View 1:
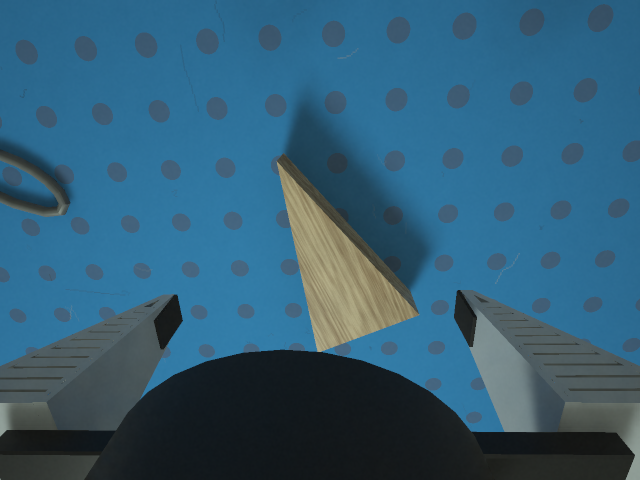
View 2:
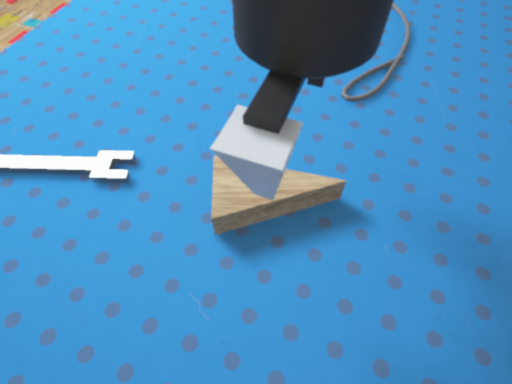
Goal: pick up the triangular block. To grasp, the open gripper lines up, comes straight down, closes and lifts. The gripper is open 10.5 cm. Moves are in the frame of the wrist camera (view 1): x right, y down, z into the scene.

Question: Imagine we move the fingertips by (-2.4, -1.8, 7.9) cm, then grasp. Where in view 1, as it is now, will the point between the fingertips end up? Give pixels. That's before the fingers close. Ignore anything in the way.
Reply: (276, 252)

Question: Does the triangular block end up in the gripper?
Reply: No.

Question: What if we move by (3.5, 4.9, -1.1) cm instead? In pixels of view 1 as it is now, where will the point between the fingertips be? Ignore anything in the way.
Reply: (413, 450)

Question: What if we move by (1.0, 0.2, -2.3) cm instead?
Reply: (344, 326)
